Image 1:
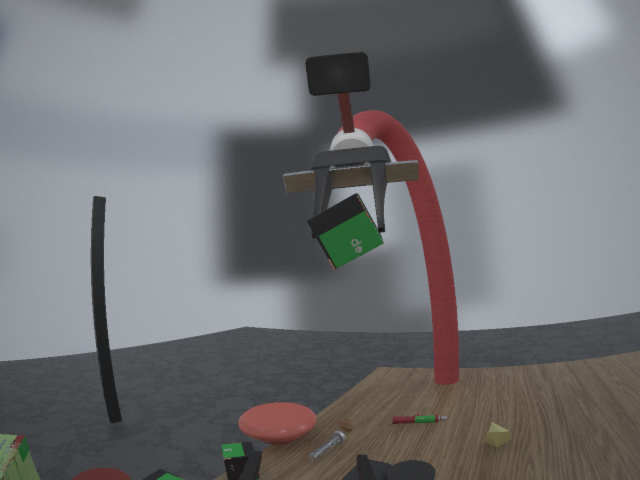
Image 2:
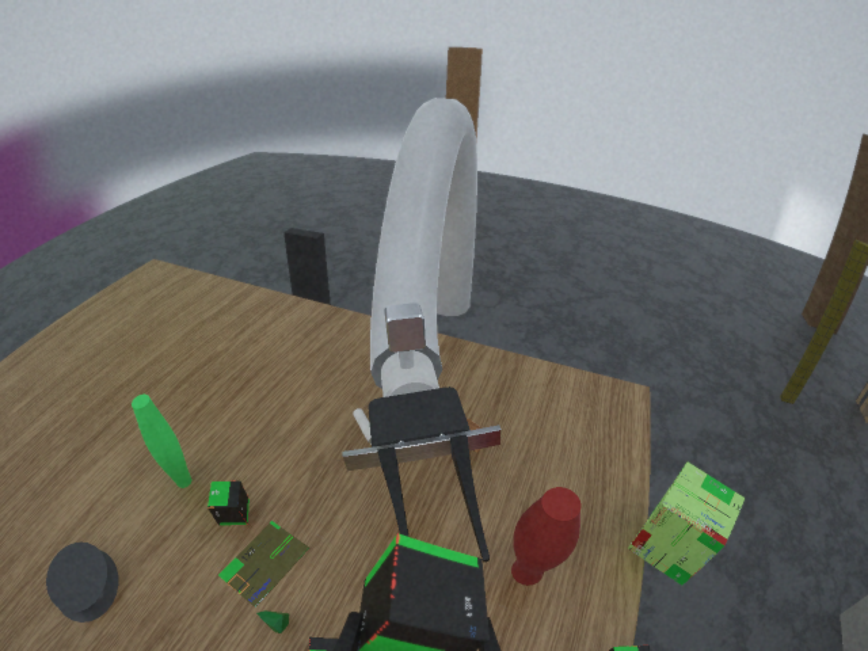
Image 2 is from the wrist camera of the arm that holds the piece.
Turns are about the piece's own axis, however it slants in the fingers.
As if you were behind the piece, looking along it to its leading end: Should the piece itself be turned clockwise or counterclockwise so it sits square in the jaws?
counterclockwise
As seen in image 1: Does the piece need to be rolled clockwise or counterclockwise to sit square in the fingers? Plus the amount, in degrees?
24 degrees clockwise
